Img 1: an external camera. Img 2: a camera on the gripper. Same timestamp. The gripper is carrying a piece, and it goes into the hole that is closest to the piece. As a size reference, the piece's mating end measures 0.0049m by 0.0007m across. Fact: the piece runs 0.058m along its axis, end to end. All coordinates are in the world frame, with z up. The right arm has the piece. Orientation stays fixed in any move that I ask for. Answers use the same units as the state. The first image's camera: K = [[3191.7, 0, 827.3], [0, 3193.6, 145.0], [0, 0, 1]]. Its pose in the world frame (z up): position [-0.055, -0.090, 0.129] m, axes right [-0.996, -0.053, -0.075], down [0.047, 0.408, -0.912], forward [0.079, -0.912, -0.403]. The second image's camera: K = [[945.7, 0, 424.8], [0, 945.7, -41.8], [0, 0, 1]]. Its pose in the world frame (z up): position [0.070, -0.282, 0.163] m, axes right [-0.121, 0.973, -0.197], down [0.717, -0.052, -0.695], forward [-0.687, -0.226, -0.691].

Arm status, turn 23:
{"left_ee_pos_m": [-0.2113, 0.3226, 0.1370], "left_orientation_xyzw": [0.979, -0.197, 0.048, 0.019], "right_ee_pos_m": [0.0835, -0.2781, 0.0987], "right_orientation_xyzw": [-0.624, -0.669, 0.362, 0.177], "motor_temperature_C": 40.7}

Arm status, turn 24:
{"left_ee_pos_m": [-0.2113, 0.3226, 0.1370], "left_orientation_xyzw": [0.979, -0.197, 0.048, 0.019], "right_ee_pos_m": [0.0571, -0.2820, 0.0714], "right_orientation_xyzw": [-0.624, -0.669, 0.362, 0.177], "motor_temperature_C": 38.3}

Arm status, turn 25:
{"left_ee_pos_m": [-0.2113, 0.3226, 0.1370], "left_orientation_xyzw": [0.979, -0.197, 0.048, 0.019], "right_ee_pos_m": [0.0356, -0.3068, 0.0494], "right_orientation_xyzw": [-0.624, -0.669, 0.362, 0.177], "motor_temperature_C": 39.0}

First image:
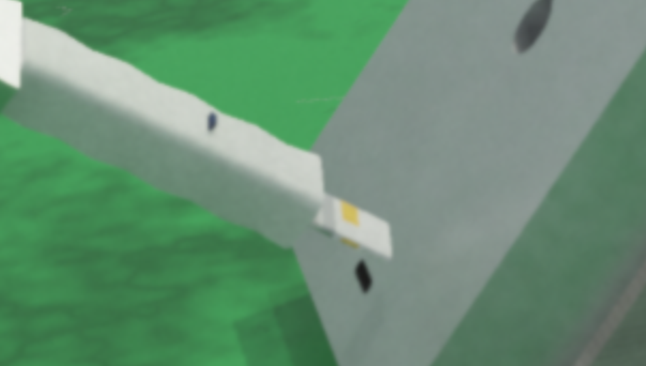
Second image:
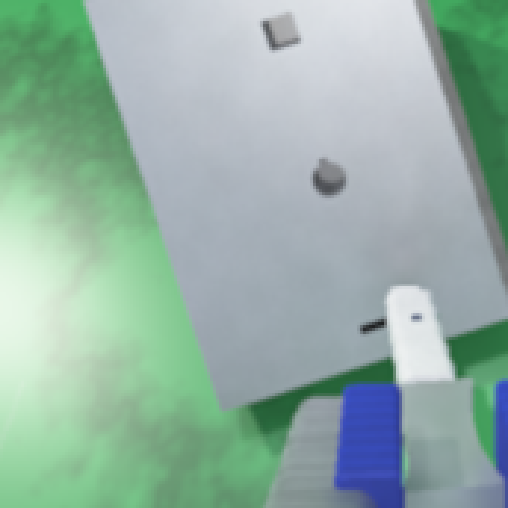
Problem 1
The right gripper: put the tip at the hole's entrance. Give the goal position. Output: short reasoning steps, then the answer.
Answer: Now at [0.0356, -0.3068, 0.0494]
Move by [0.0039, -0.0056, -0.0056]
x: 0.0356 + 0.0039 = 0.0395
y: -0.3068 - 0.0056 = -0.3124
z: 0.0494 - 0.0056 = 0.0438
Answer: [0.0395, -0.3124, 0.0438]
